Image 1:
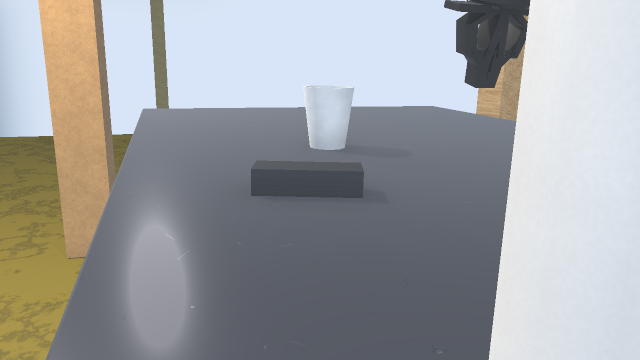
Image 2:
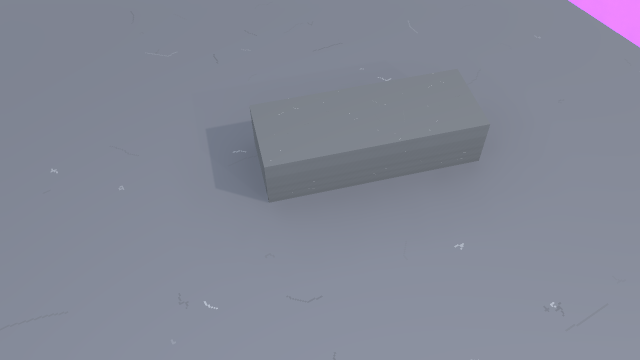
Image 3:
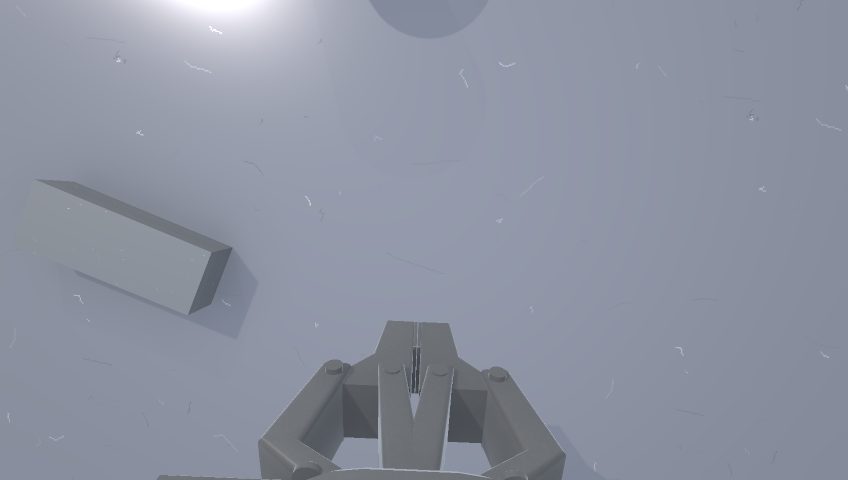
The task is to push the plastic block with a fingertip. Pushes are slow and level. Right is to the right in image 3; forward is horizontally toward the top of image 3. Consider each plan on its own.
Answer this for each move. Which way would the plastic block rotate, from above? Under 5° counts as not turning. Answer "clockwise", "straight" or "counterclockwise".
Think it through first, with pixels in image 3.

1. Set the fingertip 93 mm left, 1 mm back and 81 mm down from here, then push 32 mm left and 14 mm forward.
Center of mass: (128, 245)
Path: (244, 292) to (183, 267)
The line of the push goes through the center of mass.
That leaves almost no lever to turn it.
Answer: straight

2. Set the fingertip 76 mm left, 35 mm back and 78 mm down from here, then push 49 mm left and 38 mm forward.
Center of mass: (128, 245)
Path: (276, 357) to (181, 287)
The line of the push goes through the center of mass.
That leaves almost no lever to turn it.
Answer: straight
